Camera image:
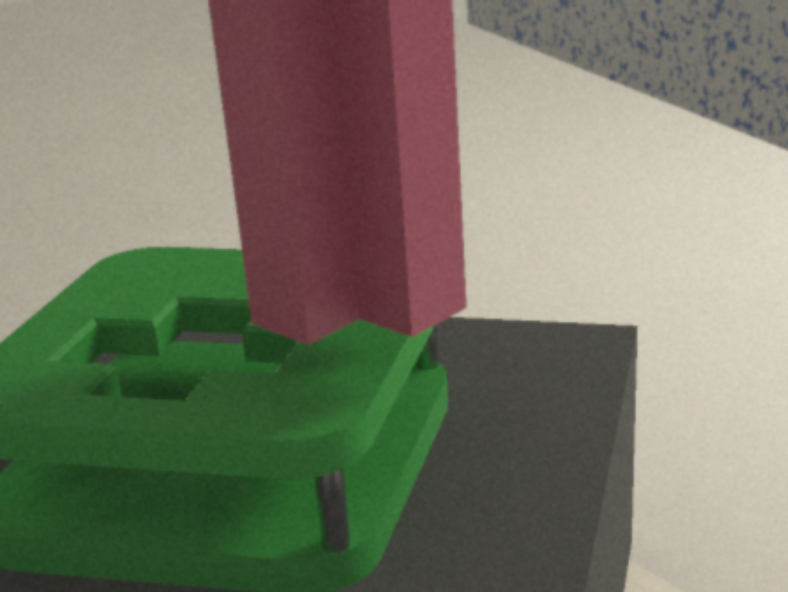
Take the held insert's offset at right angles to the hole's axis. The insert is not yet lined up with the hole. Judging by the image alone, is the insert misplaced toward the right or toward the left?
Toward the right
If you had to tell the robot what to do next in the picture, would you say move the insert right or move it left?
I'd say move it left.
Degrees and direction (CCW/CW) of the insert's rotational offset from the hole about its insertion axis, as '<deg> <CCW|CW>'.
29 CW
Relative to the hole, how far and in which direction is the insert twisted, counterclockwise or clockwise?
It's twisted 29° clockwise.
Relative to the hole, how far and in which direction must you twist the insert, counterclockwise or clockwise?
Twist it 29° counterclockwise.
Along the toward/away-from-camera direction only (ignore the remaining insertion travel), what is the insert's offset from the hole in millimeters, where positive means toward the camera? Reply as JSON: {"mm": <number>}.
{"mm": 13}
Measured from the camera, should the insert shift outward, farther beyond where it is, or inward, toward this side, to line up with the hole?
Outward
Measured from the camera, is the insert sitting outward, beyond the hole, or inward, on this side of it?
Inward
